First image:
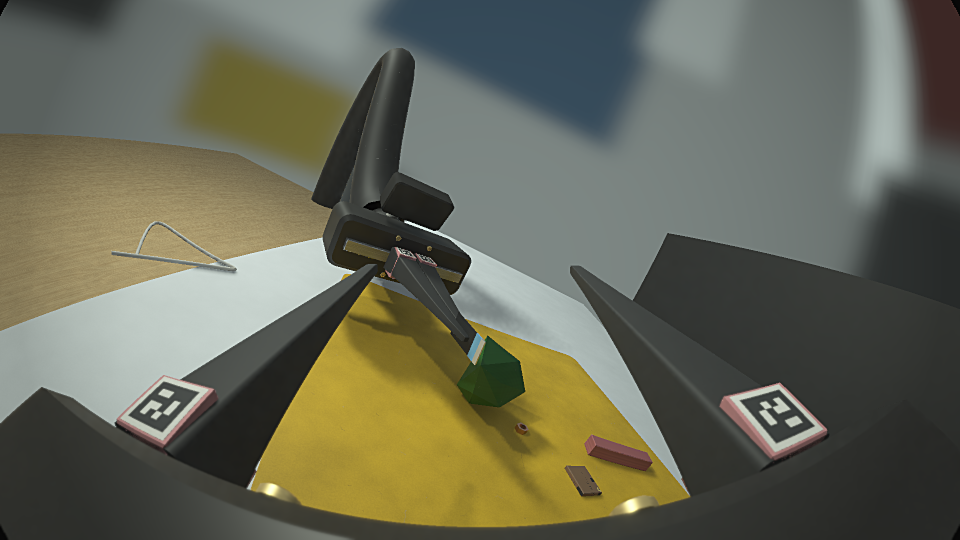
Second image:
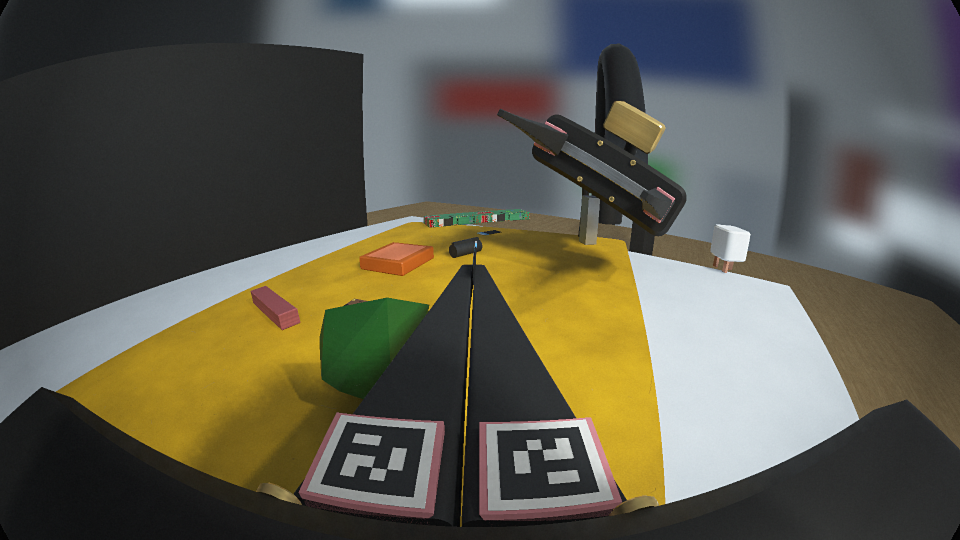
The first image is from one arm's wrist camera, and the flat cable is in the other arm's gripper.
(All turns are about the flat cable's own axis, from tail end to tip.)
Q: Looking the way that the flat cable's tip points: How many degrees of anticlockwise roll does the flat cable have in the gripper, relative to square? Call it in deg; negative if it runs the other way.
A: -7
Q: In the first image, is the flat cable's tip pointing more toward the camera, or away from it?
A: toward
